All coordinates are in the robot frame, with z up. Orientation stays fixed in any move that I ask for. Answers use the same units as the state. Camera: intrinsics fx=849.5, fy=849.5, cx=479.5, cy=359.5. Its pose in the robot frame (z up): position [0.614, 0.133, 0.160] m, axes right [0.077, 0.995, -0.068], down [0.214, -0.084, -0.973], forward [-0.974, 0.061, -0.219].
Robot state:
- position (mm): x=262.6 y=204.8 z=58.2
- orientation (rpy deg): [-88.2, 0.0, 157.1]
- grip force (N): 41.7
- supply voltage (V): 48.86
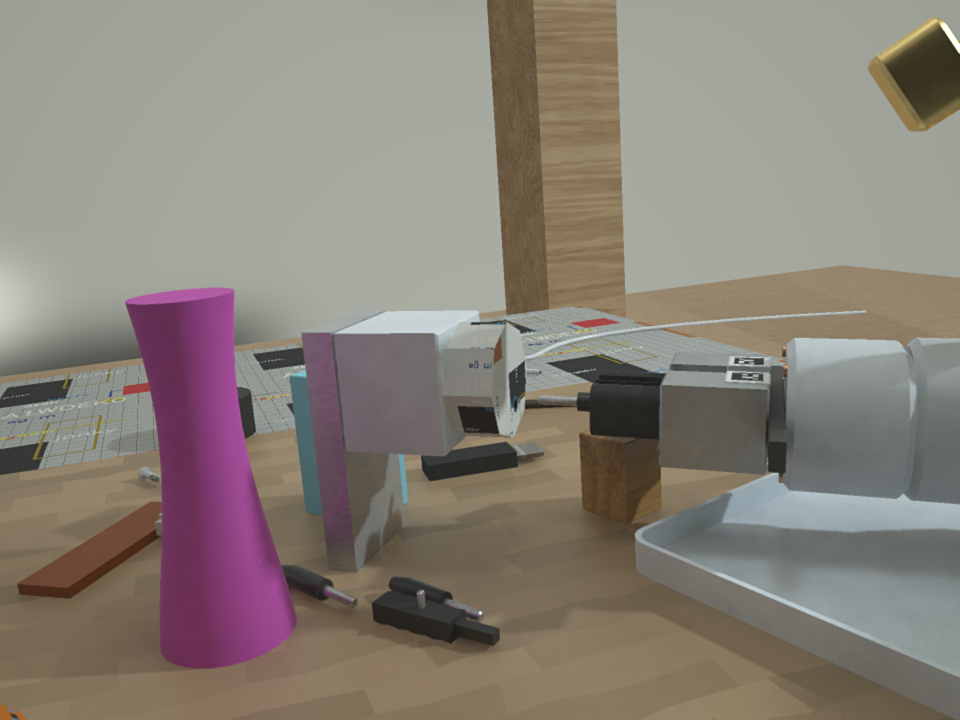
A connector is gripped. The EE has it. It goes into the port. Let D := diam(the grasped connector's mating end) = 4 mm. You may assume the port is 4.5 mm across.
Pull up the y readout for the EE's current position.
204.8 mm
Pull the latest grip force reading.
41.7 N
